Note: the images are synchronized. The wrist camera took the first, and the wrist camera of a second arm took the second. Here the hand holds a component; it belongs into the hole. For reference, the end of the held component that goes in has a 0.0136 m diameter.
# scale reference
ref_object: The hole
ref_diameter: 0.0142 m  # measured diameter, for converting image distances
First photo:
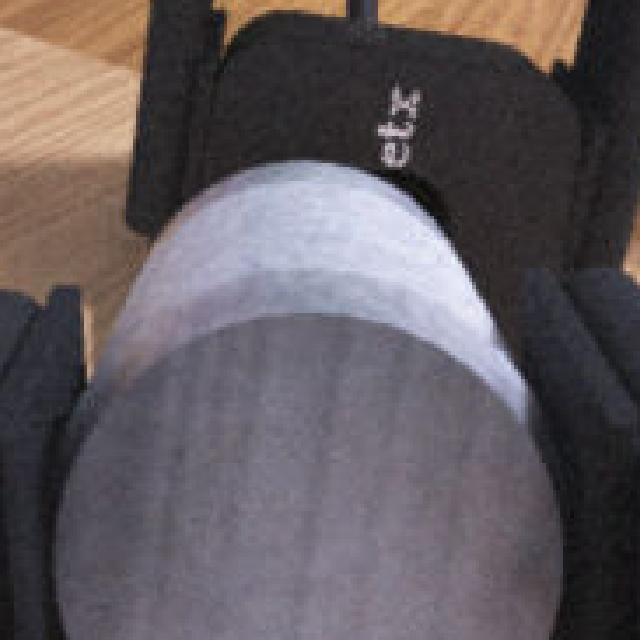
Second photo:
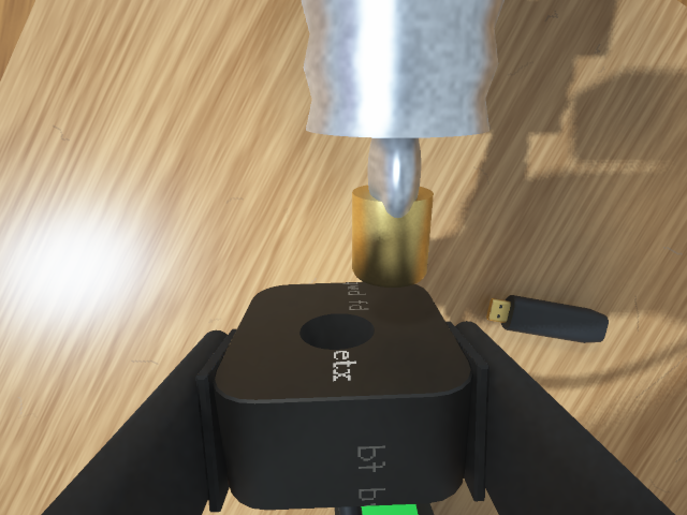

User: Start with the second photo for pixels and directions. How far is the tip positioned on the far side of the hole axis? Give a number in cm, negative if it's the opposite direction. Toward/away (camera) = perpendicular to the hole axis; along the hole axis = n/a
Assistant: 0.12

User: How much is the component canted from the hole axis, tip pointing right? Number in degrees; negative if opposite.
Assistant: -2

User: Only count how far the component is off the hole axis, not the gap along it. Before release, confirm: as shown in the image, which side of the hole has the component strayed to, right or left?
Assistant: Right

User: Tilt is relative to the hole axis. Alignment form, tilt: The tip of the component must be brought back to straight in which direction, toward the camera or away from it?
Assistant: The tip must be brought back 5° toward the camera.

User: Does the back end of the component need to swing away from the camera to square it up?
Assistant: Yes

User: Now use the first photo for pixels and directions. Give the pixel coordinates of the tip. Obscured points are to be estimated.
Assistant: [300, 257]

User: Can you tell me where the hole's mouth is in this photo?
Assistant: [388, 231]

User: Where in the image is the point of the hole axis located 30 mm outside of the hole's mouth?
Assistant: [416, 339]

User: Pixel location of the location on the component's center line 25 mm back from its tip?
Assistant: [302, 331]

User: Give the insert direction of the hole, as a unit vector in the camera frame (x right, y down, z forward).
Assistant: [-0.01, -0.17, 0.99]

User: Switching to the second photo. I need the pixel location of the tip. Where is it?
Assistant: [389, 271]

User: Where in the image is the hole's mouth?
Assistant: [337, 330]

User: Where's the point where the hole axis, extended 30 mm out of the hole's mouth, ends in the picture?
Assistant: [330, 169]

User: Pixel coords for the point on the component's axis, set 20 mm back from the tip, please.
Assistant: [393, 160]

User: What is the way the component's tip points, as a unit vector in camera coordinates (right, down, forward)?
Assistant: [0.01, 0.92, 0.39]

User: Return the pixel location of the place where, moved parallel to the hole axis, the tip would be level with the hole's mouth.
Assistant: [388, 326]

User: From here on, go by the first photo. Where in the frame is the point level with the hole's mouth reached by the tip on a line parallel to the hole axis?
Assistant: [298, 223]
